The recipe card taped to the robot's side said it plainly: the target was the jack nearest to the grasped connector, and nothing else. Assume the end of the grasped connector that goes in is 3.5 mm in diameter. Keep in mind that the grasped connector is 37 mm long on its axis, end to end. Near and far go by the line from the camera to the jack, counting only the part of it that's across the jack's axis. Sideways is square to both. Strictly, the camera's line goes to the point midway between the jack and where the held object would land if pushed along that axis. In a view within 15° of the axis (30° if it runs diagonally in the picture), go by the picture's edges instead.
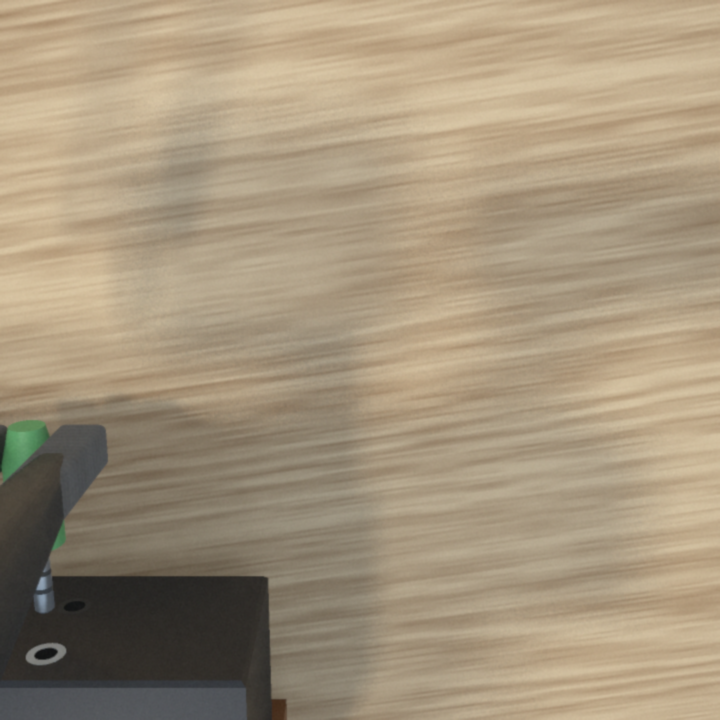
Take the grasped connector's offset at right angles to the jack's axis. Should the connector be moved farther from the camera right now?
No
